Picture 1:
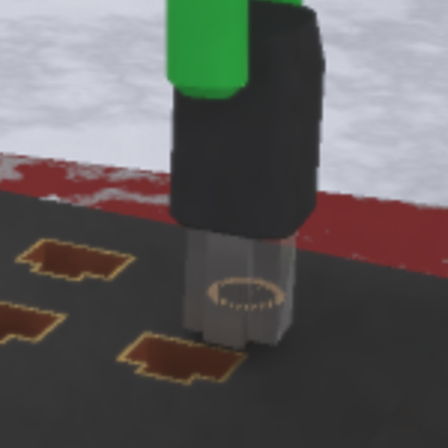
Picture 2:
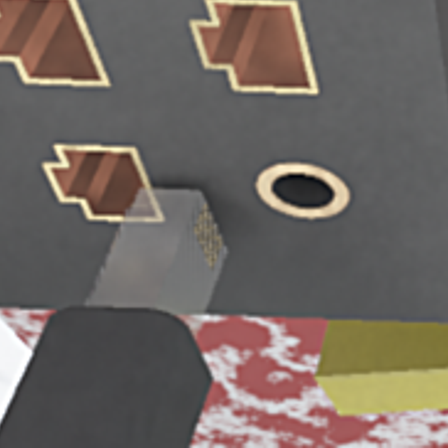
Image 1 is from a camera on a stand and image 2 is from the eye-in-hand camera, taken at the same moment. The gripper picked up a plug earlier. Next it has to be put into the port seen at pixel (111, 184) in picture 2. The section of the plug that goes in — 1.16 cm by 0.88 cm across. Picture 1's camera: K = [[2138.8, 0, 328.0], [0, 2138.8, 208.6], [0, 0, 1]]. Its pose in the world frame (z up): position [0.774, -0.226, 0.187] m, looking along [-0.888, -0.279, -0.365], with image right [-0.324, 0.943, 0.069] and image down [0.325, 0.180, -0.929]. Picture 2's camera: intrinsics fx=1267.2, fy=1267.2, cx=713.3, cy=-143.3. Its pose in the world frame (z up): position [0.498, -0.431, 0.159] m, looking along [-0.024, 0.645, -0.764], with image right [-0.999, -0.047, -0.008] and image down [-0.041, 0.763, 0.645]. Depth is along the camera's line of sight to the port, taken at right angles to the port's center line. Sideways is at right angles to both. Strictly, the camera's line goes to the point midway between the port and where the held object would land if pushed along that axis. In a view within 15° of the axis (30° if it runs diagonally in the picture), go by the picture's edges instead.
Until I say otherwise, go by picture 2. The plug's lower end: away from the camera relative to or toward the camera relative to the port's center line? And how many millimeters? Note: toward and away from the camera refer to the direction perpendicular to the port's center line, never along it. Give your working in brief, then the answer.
Picture 2: tip at (185,218), port at (111,184)
Picture 1: tip at (237,327), port at (182,357)
Let g be the gap along the axis, d the offset away from picture 2's camera, and s the offset to the right in picture 2
s ≈ 8.7 mm
In picture 2 it looks 1.2 mm out along the axis: 0.85 g + 0.52 d - 0.02 s = 1.2
In picture 1 it looks 3.9 mm out along the axis: 0.9 g - 0.31 d + 0.3 s = 3.9
Solving: g = 1.5 mm, d = 0.2 mm
Answer: away, 0.2 mm
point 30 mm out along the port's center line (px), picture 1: (194,119)
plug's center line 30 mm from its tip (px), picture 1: (248,94)
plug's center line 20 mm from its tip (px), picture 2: (115,392)
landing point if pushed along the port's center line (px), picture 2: (190,207)
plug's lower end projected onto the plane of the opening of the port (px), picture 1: (236,338)
